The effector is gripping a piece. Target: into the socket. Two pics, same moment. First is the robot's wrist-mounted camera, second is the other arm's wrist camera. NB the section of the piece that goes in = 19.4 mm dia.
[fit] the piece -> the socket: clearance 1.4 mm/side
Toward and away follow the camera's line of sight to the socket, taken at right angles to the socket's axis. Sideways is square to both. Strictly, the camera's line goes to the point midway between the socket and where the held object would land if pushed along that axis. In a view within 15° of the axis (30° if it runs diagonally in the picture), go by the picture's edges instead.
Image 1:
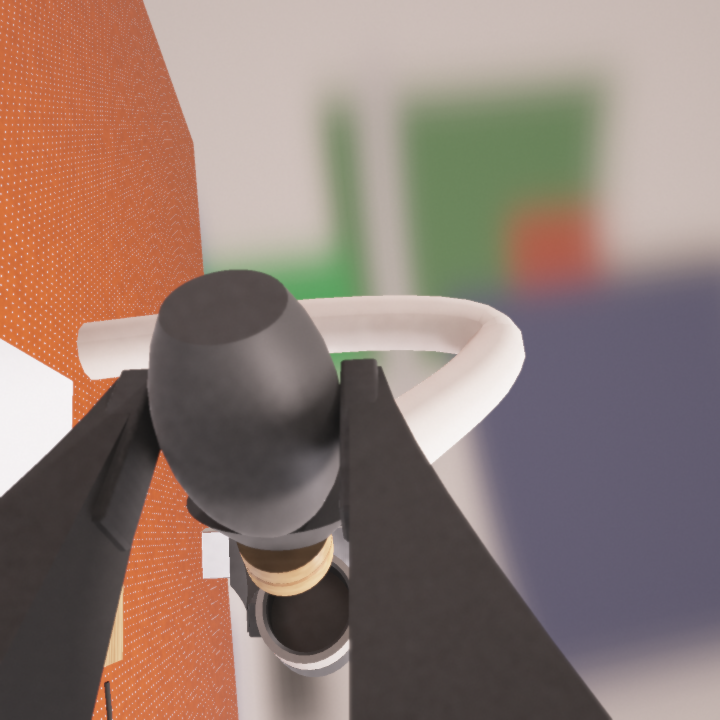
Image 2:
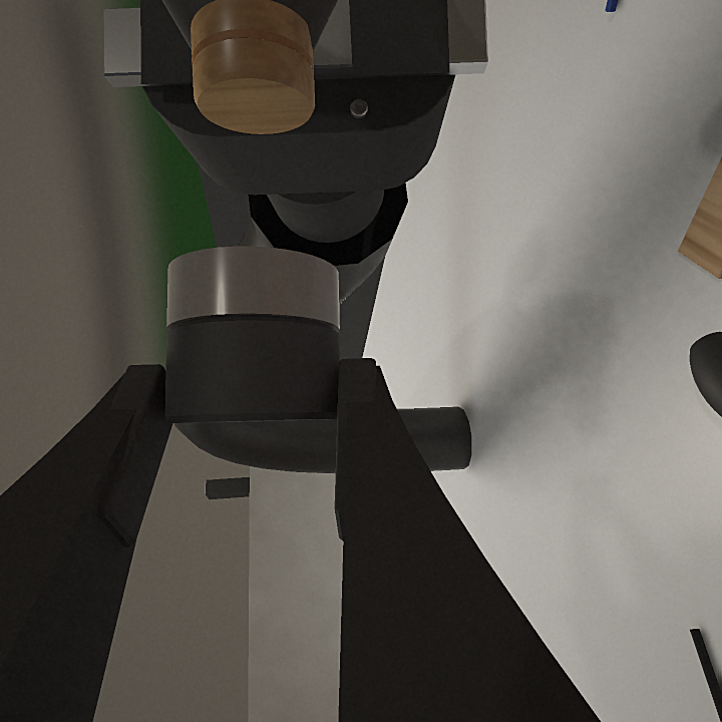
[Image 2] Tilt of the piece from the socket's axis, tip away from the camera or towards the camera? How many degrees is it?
8° away
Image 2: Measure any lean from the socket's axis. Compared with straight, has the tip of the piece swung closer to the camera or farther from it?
farther
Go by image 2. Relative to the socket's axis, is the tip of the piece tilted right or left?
Right
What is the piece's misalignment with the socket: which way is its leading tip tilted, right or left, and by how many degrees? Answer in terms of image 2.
Right, 2 degrees
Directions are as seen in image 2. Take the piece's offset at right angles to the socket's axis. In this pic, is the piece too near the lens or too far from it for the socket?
Too near
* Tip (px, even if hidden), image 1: (290, 552)
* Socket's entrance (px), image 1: (308, 602)
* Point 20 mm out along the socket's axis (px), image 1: (297, 580)
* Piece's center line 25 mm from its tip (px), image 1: (273, 490)
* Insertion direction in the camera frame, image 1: [0.04, 0.64, 0.77]
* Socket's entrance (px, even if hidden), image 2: (256, 275)
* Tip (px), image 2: (256, 109)
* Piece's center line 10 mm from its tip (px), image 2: (253, 47)
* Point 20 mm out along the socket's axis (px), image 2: (256, 161)
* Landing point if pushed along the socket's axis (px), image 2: (256, 267)
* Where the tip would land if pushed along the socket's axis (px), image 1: (305, 586)
